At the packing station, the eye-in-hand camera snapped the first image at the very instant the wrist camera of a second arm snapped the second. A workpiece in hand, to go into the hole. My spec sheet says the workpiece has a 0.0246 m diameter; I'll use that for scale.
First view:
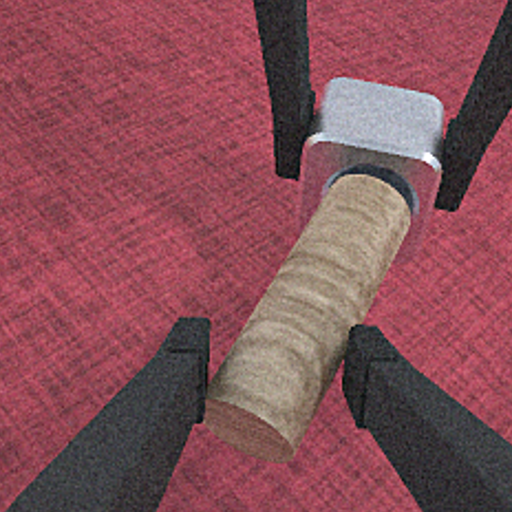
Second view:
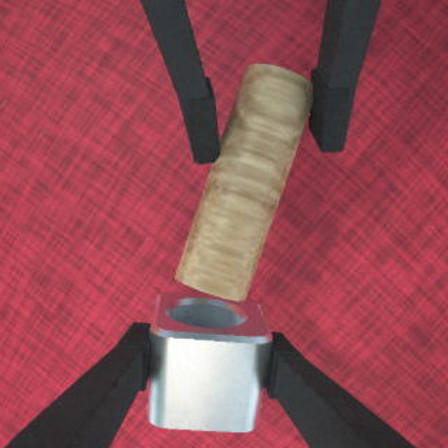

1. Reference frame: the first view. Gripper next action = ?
Swing the workpiece's back end 14° right and 8° toward the camera, pivoting on its tip. Move the workpiece 7.4 mm away from the camera. Then guide it straight in.
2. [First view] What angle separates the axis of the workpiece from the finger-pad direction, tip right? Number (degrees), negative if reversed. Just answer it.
26
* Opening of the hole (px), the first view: (369, 204)
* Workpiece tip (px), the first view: (369, 208)
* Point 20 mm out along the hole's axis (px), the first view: (361, 248)
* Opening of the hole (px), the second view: (206, 311)
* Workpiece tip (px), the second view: (210, 288)
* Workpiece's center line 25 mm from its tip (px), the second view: (234, 217)
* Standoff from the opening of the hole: 11.2 mm
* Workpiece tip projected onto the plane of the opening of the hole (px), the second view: (207, 319)
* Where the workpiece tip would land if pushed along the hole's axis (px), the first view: (373, 185)
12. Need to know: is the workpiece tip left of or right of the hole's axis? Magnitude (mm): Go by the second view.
Right, 0.6 mm
